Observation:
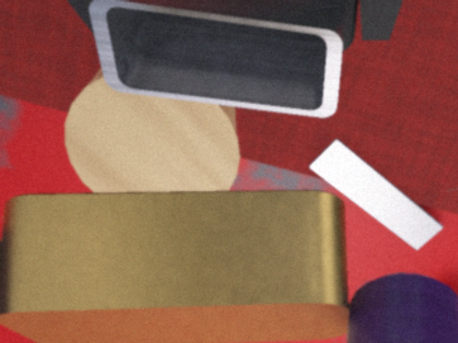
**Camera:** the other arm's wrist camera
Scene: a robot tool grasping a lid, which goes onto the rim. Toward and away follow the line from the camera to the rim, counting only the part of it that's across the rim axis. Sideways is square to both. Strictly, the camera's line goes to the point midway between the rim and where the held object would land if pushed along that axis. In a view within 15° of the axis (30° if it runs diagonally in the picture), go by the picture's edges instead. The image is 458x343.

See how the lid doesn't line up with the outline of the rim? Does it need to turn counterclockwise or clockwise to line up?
clockwise
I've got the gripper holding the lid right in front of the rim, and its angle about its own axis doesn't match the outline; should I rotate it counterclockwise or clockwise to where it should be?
Rotate it 4° clockwise.
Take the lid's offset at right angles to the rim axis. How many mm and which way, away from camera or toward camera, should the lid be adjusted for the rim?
2.6 mm toward the camera.
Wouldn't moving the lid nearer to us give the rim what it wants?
Yes
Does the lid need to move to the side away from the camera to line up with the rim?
No
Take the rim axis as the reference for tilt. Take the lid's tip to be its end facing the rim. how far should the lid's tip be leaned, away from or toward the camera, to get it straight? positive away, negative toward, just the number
+18°
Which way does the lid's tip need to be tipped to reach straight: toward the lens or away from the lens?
Away from the lens, by 18°.
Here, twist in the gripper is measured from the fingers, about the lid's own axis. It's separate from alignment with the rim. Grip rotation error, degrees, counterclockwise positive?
+6°
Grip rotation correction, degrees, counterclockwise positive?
-6°
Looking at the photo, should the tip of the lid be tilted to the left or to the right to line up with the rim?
To the right.
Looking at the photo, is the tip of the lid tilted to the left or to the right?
To the left.
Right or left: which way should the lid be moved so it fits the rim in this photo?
left
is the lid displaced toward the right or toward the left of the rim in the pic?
toward the right
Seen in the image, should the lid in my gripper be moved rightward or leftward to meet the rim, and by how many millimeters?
Leftward, 0.8 mm
